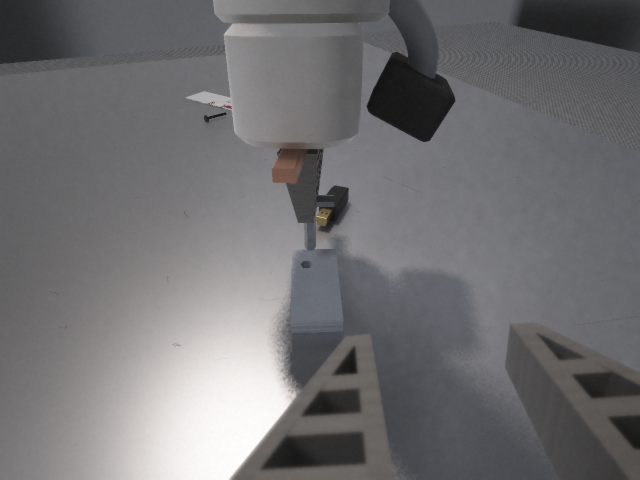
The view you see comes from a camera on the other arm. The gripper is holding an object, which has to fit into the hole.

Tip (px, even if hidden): (310, 247)
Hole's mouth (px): (306, 264)
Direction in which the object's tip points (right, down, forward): [-0.01, 0.69, 0.72]
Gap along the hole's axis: 8.9 mm
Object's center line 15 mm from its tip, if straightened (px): (309, 226)
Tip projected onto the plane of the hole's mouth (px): (310, 258)
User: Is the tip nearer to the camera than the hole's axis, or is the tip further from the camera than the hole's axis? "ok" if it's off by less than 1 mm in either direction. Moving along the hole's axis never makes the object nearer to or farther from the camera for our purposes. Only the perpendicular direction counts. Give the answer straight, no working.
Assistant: Further
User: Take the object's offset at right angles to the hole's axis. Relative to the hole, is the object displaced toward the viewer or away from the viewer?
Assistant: Away from the viewer
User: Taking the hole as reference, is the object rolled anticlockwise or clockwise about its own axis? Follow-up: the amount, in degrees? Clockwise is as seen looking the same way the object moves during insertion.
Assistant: Unclear from this view: probably between 16° clockwise and 17° anticlockwise. I'd look again from closer, or from another side.
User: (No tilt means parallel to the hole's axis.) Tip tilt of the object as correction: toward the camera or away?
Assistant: As correction, the tip should be tilted 9° toward the camera.
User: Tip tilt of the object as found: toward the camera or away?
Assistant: As found, the tip is tilted 9° away from the camera.
